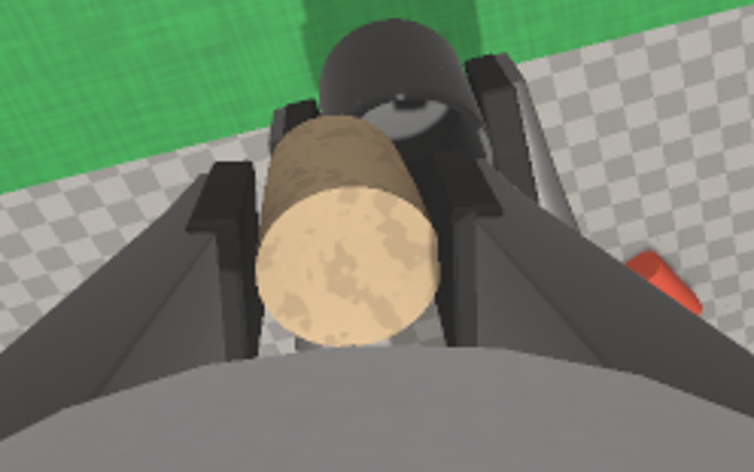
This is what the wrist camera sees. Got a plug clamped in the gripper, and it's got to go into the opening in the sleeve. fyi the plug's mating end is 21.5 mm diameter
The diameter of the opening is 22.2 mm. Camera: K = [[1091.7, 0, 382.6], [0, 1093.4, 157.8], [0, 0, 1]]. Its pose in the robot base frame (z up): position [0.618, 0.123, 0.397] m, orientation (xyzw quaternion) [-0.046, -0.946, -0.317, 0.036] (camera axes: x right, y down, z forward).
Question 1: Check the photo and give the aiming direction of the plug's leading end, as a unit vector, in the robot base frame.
[0.03, 0.18, -0.98]
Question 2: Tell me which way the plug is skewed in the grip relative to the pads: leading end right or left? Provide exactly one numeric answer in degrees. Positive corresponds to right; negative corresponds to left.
-3
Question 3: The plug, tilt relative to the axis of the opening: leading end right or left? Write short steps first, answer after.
Leading end at (335, 176)
20 mm back along its center line: (346, 248)
If it were straight, that would be at (341, 247)
The difference has a component of 5.1 px right
At about 7.95 px/mm, that's 5.1 / 7.95 = 0.6 mm
Its tail end leans asin(0.6 / 20) = 2° that way, so its leading end points left
Final answer: Left
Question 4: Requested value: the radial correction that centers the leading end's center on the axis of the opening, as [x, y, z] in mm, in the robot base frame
[-10.9, 0.8, 0.2]
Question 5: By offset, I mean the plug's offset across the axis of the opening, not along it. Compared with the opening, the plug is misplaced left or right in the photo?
Left
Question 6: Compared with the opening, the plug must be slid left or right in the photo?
Right
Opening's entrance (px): (410, 170)
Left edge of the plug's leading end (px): (268, 188)
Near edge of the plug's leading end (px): (324, 116)
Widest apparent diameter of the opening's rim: 154 px
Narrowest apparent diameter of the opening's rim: 137 px
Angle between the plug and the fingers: 13°
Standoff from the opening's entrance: 1.1 mm
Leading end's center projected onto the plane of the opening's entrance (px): (334, 173)
